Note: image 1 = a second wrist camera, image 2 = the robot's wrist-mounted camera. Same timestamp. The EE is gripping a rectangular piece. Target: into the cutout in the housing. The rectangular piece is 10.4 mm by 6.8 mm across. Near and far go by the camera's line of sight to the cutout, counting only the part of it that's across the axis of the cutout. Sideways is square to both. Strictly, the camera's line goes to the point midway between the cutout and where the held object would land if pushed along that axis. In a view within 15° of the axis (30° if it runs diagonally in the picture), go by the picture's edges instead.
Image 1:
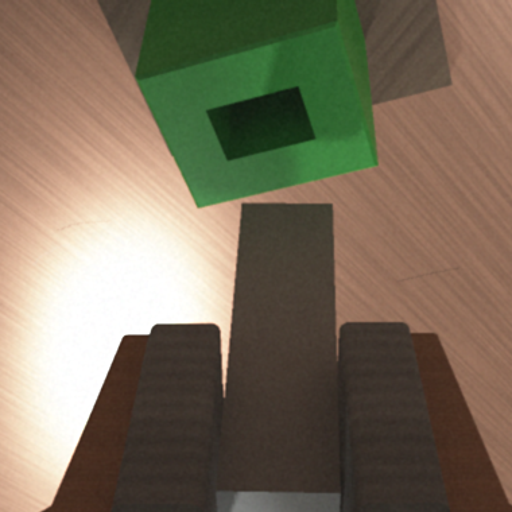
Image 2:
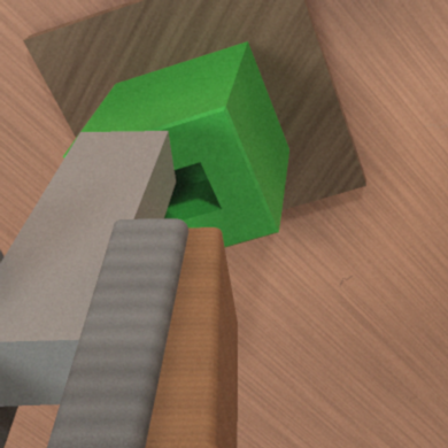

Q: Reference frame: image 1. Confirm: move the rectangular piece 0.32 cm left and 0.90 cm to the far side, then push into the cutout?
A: No. That move goes the wrong way. Turn the rectangular piece 17° counterclockwise, as seen from its back end. Move the rectangular piece 0.32 cm left and 0.90 cm to the near side. Then guide it straight in.
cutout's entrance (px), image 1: (261,124)
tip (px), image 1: (287,226)
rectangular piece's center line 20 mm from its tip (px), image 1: (283,350)
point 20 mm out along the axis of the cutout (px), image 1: (257,240)
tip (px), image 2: (129,157)
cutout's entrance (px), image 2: (174,197)
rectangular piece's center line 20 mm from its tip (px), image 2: (89,244)
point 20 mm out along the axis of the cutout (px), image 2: (143,275)
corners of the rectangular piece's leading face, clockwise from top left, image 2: (80,132), (168,130), (175,181), (91,183)
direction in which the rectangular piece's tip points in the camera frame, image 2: [-0.05, -0.57, 0.82]
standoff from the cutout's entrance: 0.72 cm
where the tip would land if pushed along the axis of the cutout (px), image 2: (141,134)
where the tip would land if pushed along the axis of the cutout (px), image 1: (287,187)
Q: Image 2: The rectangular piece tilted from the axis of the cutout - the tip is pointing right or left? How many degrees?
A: 2° left
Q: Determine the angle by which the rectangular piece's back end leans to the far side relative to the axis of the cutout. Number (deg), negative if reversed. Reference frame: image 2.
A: 1
